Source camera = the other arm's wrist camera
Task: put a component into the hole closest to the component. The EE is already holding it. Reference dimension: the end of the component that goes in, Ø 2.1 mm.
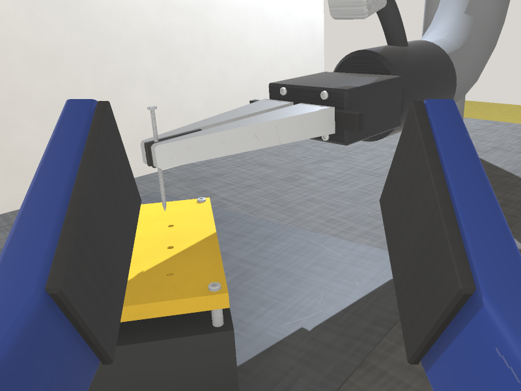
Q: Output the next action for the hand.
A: It's lined up and straight, so slide it straight in.
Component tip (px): [165, 211]
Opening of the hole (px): [170, 247]
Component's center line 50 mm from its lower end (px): [152, 113]
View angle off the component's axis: 70 degrees
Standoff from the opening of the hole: 20 mm
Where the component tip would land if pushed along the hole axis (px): [169, 247]
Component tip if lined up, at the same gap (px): [165, 211]
